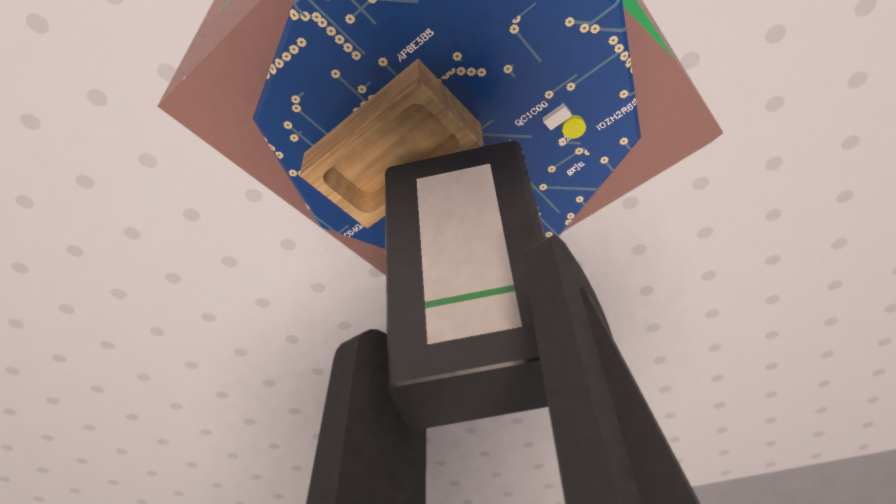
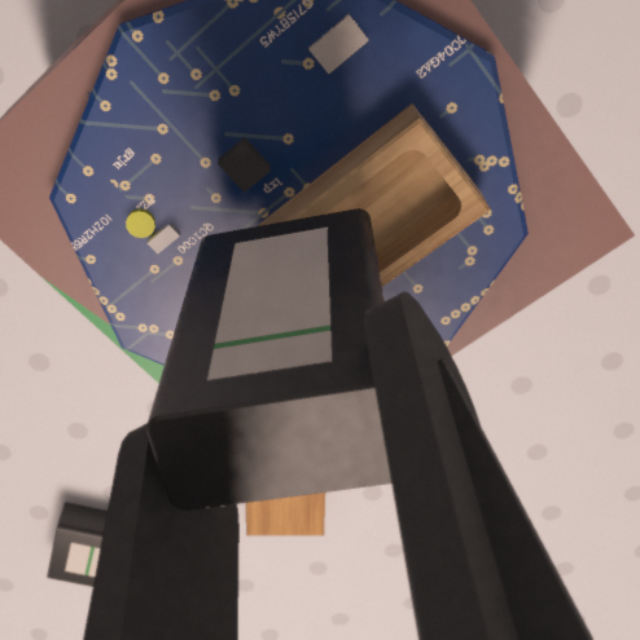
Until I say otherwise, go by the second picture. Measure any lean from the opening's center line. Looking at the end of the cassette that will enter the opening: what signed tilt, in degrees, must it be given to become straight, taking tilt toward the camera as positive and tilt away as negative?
2°
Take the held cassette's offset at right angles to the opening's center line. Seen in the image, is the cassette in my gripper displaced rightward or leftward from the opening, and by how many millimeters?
Leftward, 11.4 mm
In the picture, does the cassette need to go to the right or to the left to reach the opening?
It needs to go to the right.
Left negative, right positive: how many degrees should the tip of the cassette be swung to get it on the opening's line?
-2°
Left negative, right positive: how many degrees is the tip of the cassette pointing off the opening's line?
2°
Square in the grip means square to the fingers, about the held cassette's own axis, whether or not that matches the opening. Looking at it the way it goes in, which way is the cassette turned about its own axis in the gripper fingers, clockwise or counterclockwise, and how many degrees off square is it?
21° clockwise
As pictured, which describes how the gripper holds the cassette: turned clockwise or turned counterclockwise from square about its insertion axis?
It's held turned clockwise from square.
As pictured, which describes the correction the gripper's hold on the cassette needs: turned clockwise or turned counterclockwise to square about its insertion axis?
It needs to be turned counterclockwise.
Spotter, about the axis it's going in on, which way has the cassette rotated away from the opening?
Clockwise
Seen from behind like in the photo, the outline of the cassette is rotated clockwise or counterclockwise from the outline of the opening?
clockwise
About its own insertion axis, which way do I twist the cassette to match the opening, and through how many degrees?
Counterclockwise, through 29 degrees.
